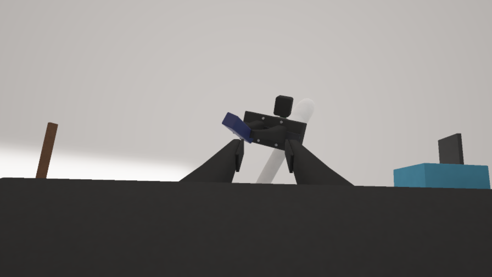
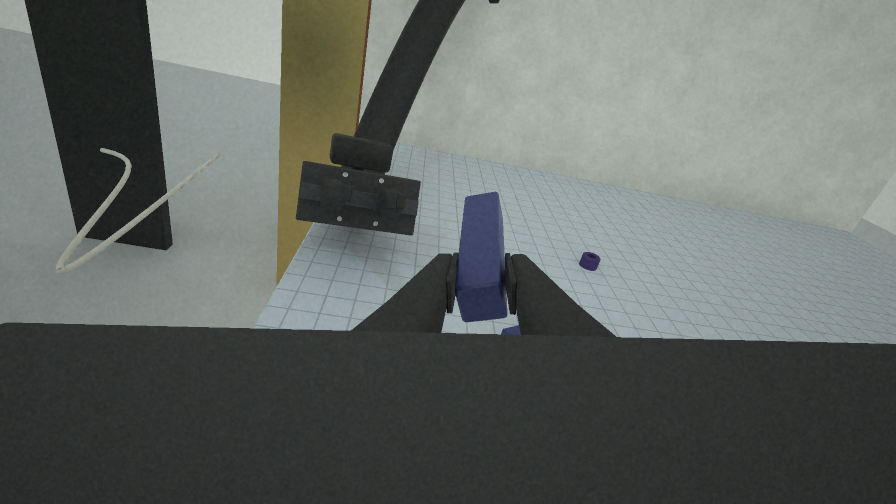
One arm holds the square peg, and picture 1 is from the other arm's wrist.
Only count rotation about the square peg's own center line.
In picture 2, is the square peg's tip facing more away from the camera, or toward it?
away
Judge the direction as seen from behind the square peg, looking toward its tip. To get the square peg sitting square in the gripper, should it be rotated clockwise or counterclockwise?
clockwise
